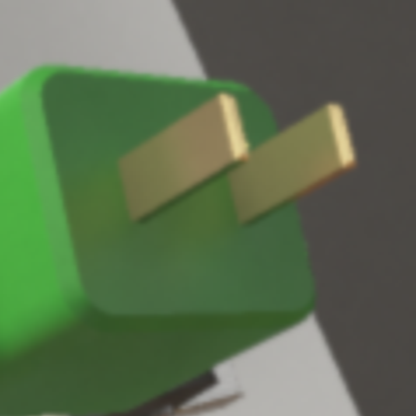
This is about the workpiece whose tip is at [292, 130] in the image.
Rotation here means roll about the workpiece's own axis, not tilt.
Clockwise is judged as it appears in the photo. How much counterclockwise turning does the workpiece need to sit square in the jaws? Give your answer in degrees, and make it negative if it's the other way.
9
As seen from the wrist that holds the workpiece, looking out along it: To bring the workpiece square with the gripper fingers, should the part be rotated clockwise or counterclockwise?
clockwise
